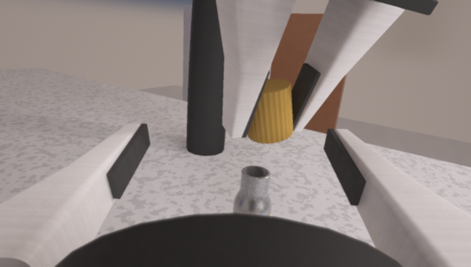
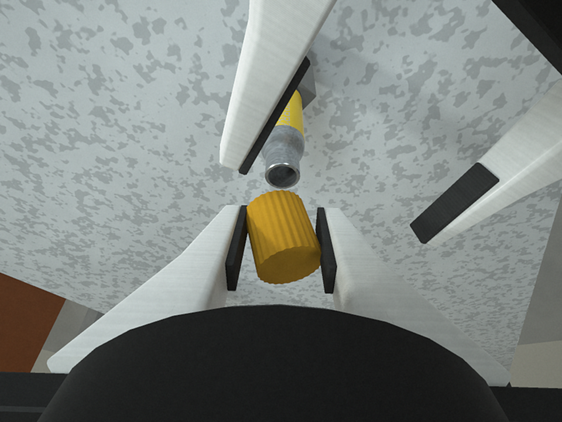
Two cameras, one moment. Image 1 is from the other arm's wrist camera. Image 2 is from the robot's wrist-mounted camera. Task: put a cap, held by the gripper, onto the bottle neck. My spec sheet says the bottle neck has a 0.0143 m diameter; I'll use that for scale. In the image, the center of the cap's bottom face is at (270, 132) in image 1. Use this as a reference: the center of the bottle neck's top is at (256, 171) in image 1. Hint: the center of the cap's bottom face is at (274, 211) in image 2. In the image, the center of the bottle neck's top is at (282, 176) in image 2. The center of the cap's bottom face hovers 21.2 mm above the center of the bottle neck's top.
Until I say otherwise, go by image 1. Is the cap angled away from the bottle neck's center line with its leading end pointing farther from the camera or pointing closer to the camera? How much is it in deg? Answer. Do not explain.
Farther, 10 degrees

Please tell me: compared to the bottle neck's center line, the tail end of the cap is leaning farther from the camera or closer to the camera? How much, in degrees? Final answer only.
Closer, 10 degrees

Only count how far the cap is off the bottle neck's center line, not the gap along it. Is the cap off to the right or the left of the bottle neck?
It's off to the right.

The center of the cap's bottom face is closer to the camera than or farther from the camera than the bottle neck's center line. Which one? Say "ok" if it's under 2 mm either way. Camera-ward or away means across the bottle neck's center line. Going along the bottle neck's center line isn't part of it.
ok

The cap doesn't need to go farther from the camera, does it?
Yes, it does.
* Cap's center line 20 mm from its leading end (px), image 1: (266, 91)
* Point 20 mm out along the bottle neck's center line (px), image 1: (260, 133)
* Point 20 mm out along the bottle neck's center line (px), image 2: (282, 215)
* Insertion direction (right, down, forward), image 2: [0.01, -0.77, 0.64]
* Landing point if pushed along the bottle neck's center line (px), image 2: (275, 170)
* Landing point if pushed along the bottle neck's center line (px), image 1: (265, 173)
